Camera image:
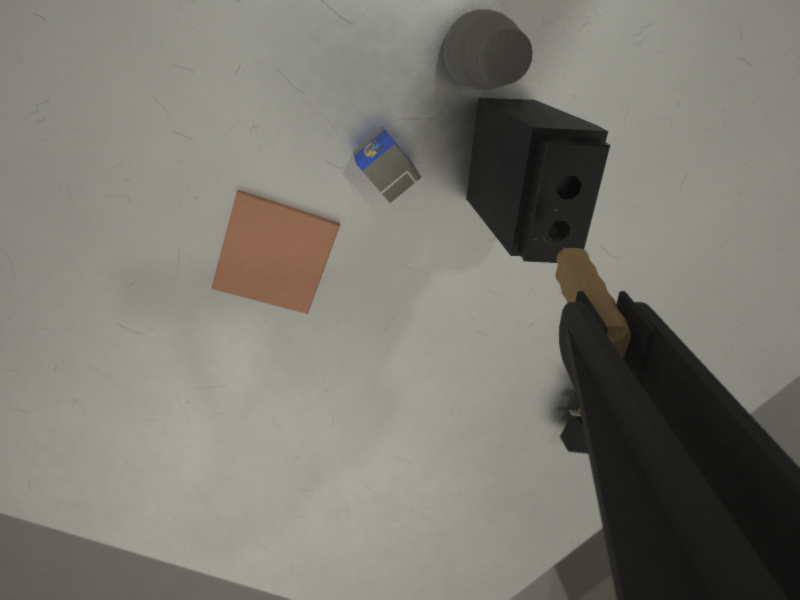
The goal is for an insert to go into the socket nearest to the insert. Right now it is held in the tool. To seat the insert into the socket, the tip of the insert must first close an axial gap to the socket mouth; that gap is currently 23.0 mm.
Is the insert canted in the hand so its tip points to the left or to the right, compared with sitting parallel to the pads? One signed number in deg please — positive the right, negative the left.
4
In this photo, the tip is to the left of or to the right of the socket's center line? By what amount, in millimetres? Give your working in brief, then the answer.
Tip at [567, 256], socket at [559, 230]
Gap along the axis ≈ 23.0 mm
Pushed straight in, it lands at [550, 232]
Its miss has a component of 9.1 px to the left
Scale that way ≈ 2.52 px/mm
Offset = 9.1 / 2.52 = 3.6 mm
Answer: Left, 3.6 mm
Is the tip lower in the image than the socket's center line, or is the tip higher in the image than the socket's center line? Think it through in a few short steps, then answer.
Tip at [567, 256], socket at [559, 230]
Gap along the axis ≈ 23.0 mm
Pushed straight in, it lands at [550, 232]
Its miss has a component of 1.9 px toward the bottom of the picture
Scale that way ≈ 2.39 px/mm
Offset = 1.9 / 2.39 = 0.8 mm
Answer: Lower
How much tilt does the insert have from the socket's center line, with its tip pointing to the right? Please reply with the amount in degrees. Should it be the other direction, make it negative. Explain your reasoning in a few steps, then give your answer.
Tip at [567, 256]
20 mm back along its center line: [580, 284]
If it were straight, that would be at [585, 282]
The difference has a component of 4.5 px to the left
At about 3.09 px/mm, that's 4.5 / 3.09 = 1.5 mm
Its tail end leans asin(1.5 / 20) = 4° that way, so its tip points to the right
Answer: 4
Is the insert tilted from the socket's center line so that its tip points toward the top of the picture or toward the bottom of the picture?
Up
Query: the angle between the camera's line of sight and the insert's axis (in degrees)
29 degrees
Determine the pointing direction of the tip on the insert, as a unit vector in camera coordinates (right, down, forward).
[0.07, -0.51, 0.86]
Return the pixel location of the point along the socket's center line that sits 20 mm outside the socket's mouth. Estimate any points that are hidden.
[575, 251]
